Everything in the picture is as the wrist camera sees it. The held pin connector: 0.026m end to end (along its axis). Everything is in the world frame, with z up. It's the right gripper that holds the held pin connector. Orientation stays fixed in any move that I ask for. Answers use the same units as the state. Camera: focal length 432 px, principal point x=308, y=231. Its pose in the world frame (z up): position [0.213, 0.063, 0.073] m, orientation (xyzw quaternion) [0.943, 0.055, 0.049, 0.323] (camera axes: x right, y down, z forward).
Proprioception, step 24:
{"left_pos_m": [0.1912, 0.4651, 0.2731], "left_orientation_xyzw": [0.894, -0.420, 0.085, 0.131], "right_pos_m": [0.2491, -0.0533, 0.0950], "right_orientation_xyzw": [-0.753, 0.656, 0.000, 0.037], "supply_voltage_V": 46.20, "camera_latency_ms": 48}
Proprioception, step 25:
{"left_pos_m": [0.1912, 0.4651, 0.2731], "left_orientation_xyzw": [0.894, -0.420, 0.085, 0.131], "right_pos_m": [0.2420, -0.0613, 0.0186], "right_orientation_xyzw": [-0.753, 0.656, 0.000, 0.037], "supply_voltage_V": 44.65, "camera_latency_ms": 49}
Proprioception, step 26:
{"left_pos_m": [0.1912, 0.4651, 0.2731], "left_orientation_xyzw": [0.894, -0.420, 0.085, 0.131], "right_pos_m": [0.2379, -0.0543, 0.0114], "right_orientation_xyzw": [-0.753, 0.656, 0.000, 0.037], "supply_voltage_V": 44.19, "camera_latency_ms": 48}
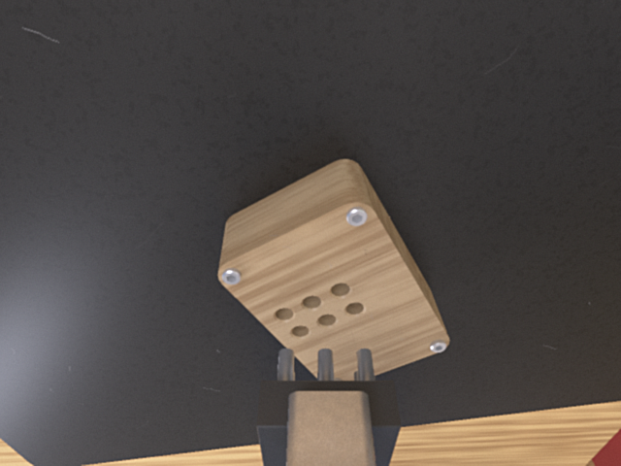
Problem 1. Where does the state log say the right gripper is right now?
[0.2379, -0.0543, 0.0114]
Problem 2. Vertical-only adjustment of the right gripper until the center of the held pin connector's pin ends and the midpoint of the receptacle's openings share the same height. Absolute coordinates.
[0.2379, -0.0543, -0.0157]
